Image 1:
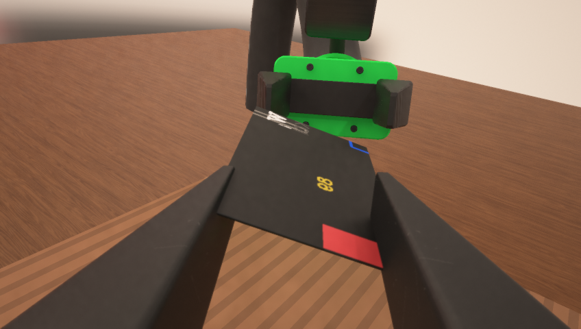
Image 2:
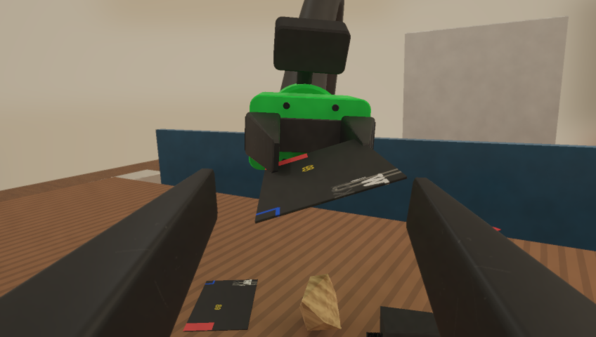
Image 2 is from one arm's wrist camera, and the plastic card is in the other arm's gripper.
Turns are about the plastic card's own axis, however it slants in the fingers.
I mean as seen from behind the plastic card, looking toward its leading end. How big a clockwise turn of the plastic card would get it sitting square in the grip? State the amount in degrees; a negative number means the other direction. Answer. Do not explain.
-19
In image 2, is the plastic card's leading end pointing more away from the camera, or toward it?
Toward
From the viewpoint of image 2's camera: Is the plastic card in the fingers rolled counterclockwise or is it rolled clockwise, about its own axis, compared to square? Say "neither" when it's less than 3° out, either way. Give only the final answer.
Counterclockwise
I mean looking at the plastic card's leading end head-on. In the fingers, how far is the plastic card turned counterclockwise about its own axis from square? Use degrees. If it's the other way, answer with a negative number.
+19
